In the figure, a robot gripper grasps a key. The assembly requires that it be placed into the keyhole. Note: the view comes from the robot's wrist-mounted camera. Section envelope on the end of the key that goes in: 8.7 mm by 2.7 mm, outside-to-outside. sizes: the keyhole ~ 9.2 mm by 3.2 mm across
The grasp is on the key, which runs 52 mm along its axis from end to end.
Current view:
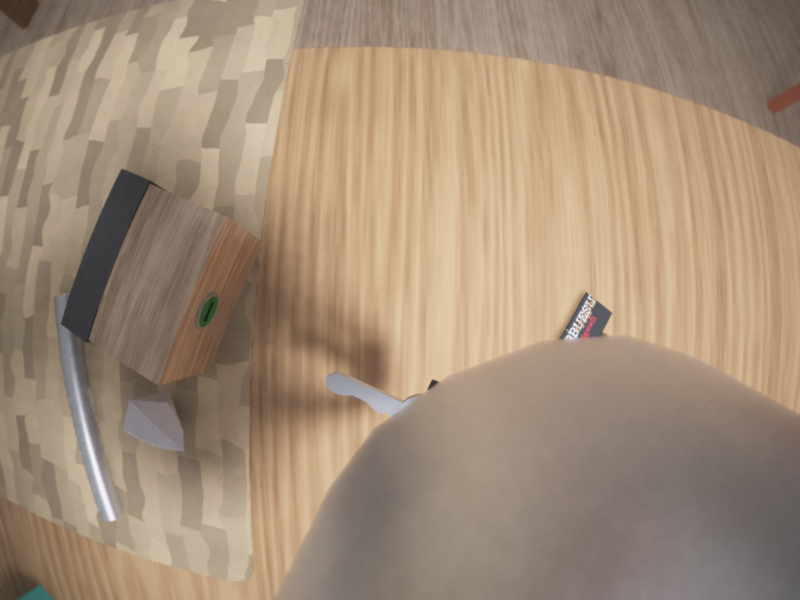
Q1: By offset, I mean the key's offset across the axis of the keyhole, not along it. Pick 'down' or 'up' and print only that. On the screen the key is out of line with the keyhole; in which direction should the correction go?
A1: up
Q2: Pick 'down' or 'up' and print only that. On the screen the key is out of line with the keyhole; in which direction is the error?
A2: down
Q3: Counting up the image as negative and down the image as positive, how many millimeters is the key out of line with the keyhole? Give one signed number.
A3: +3 mm
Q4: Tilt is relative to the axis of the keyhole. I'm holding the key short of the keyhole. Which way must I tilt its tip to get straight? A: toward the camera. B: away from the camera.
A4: A
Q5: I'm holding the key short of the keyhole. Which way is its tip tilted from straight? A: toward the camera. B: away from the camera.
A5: B
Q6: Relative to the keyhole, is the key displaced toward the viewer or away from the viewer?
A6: Toward the viewer
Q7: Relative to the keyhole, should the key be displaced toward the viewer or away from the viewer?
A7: Away from the viewer
